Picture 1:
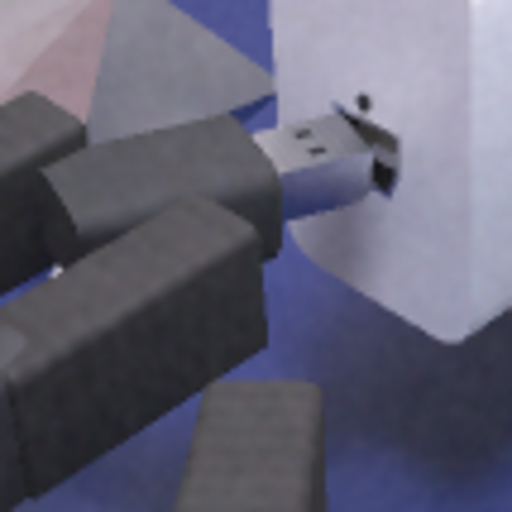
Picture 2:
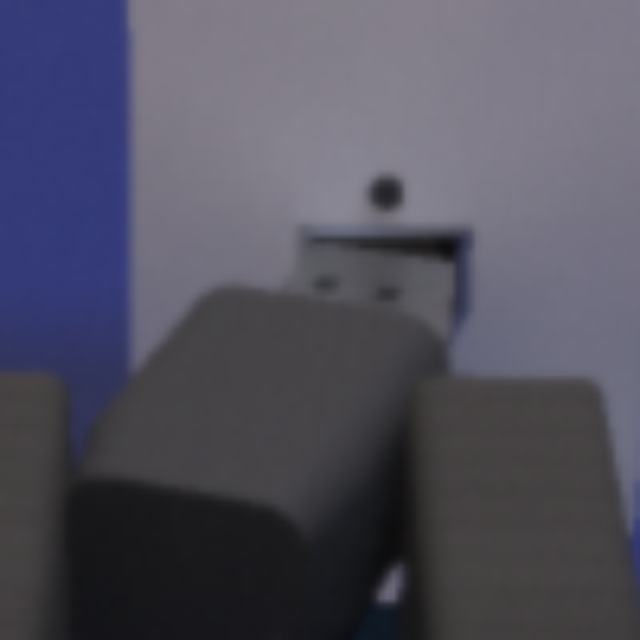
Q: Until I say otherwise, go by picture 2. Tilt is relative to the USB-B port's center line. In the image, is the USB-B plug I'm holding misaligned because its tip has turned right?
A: Yes
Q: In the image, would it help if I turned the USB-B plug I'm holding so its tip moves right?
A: No
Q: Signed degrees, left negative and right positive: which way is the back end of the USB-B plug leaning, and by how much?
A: -18°
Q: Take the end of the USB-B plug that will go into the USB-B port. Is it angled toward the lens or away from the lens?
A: Away from the lens
